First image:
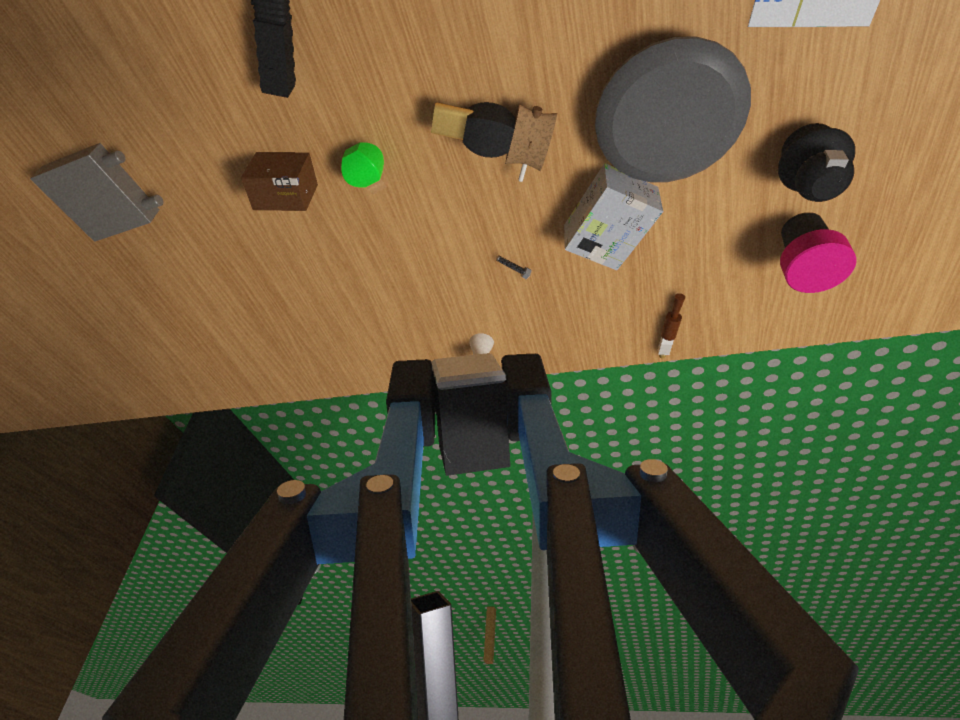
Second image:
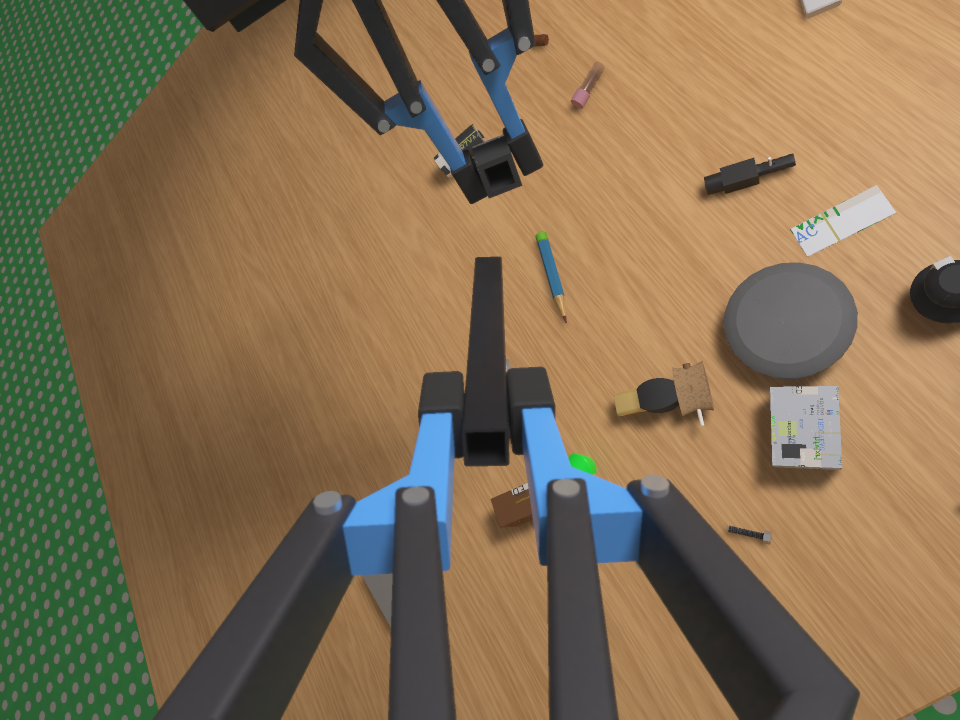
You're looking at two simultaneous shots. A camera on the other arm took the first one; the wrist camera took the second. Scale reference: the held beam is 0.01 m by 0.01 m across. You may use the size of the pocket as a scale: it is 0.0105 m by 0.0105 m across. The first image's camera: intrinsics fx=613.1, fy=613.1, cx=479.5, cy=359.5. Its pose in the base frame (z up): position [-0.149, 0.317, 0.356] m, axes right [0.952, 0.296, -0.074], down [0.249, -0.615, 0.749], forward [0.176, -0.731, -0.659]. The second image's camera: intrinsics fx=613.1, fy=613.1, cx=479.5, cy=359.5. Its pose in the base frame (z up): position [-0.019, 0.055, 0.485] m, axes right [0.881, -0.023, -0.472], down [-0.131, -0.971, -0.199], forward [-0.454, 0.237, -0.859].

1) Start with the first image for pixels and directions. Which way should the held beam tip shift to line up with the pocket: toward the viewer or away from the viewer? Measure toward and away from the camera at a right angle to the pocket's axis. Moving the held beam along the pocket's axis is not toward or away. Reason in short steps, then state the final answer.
The first image: tip at (429, 602), pocket at (473, 456)
The second image: tip at (488, 269), pocket at (499, 176)
Let g be the gap along the axis, d the offset away from the first image's camera, and s the offset to the right in the first image
s ≈ -15.1 mm
In the first image it looks 39.9 mm out along the axis: 0.89 g - 0.45 d - 0.03 s = 39.9
In the second image it looks 30.6 mm out along the axis: 0.39 g + 0.91 d - 0.11 s = 30.6
Solving: g = 49.6 mm, d = 10.5 mm
=> toward
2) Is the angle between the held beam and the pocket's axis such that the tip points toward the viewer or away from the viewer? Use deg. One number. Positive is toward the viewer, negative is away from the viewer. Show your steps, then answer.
Tip at (429, 602)
30 mm back along its center line: (435, 700)
If it were straight, that would be at (438, 684)
The difference has a component of 16.9 px toward the viewer
At about 2.77 px/mm, that's 16.9 / 2.77 = 6.1 mm
Its back end leans asin(6.1 / 30) = 12° that way, so its tip points away from the viewer
=> -12
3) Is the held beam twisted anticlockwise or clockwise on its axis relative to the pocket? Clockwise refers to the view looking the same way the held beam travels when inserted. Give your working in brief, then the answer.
Across its tip, its midline runs from (412, 607) to (445, 597)
Matched to the pocket, that would run from (411, 604) to (446, 599)
So it's rolled about 18° clockwise
=> clockwise
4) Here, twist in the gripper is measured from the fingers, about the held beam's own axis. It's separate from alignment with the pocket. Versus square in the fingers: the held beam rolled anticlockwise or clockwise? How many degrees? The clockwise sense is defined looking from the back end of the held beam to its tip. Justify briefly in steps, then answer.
Across its tip, its midline runs from (412, 607) to (445, 597)
Square in the fingers, that would run from (412, 607) to (445, 597)
So it's rolled about 0°
=> 0°
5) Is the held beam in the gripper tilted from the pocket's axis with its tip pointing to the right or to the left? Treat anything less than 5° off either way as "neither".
neither
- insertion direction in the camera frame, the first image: [-0.06, -0.95, -0.31]
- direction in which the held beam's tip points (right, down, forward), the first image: [-0.06, -0.99, -0.11]
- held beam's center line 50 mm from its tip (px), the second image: (487, 327)
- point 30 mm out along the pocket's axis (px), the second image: (508, 206)
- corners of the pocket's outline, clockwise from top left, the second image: (483, 169), (507, 160), (515, 182), (492, 191)
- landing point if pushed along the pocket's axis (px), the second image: (477, 211)
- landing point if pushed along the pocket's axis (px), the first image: (412, 444)
